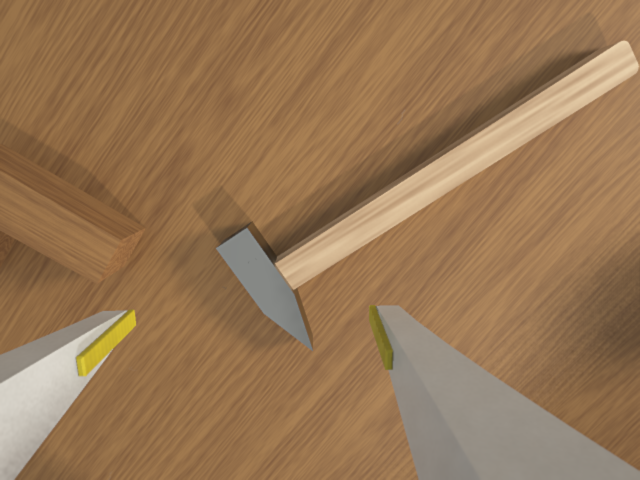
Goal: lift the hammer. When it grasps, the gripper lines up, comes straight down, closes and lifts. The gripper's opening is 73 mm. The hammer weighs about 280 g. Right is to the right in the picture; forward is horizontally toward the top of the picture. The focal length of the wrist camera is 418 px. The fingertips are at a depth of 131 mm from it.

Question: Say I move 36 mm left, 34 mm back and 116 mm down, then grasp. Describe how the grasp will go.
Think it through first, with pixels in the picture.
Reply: Open fingertips: [159, 293] and [281, 290]
Their height above the table: 15 mm
Way in: a finger hits the hammer at [281, 290].
Answer: A finger hits the hammer on the way in.
